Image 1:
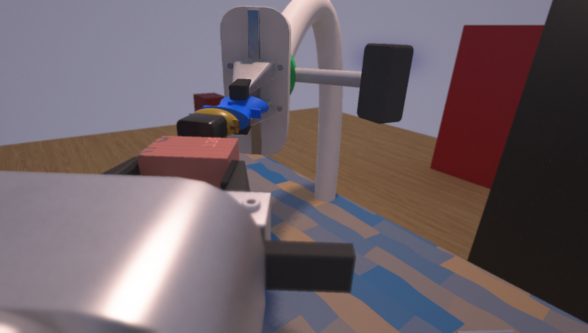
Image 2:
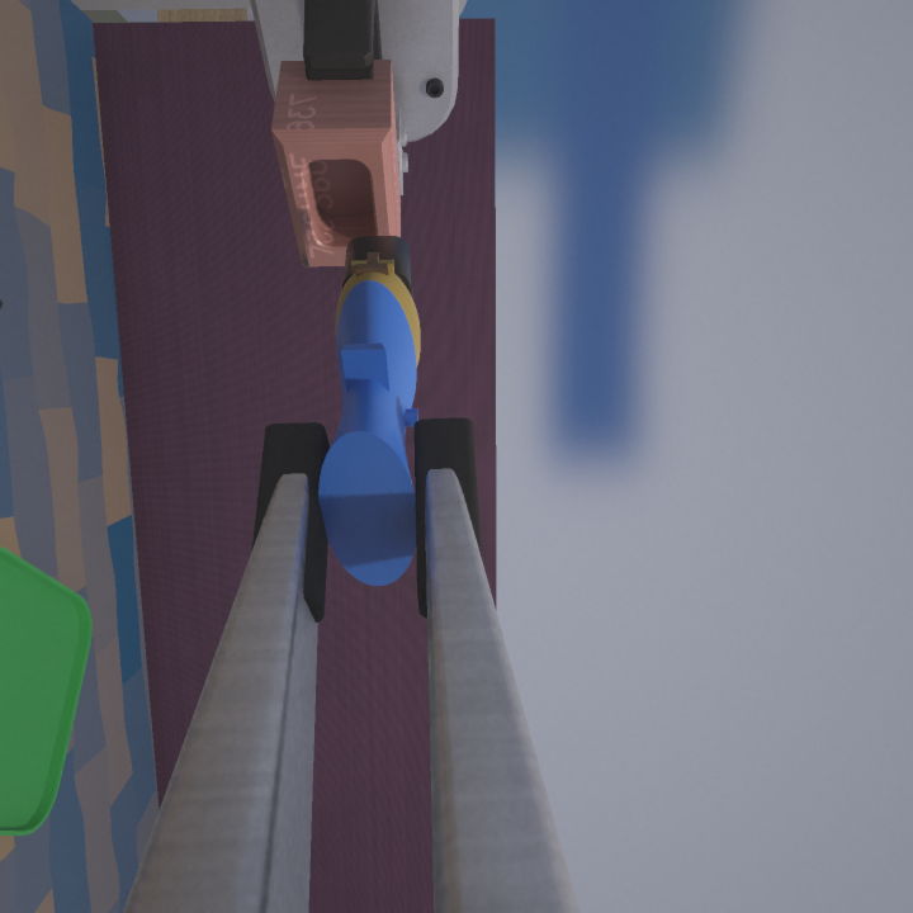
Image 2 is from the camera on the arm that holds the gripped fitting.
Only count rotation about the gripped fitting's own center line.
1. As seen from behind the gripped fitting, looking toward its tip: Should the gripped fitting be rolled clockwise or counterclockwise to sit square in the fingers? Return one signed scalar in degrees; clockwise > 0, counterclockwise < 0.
0.0
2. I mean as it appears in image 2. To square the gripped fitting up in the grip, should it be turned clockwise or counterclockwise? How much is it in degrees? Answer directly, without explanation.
0.0 degrees
